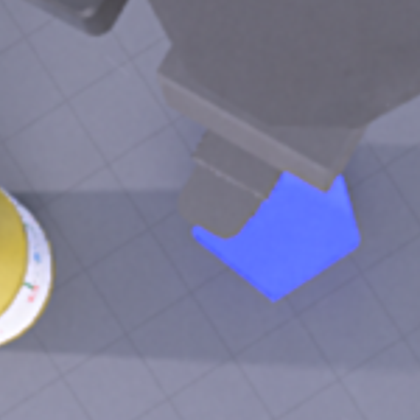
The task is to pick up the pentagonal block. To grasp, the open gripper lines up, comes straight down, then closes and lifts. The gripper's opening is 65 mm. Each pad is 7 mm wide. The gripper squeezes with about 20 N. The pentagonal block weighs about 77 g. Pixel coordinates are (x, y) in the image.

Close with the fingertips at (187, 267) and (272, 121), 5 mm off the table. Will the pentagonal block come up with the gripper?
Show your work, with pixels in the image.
Way in: clear.
The fingers overlap it by 29 mm from their tips.
Width at the pads: 44 mm
Once gripped, the pads press on it about 20° from head-on.
Weight: about 77 g
Center of mass: (277, 213), 21 mm horizontally from the middle of where it's gripped
The pads can hold that.
Answer: Yes
